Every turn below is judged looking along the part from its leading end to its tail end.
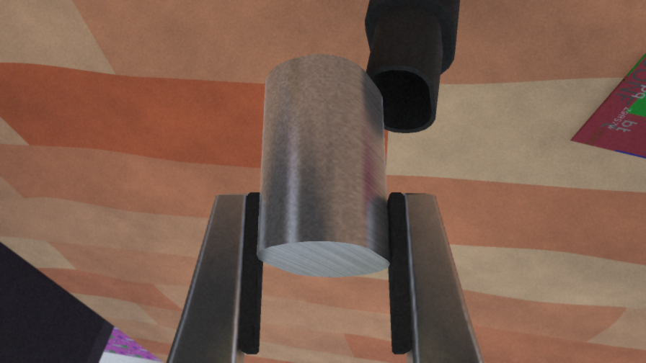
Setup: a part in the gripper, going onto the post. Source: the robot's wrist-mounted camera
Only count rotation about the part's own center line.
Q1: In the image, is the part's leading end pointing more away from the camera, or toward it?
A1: away

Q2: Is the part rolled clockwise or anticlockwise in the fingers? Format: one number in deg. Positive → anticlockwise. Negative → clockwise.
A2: -26.7
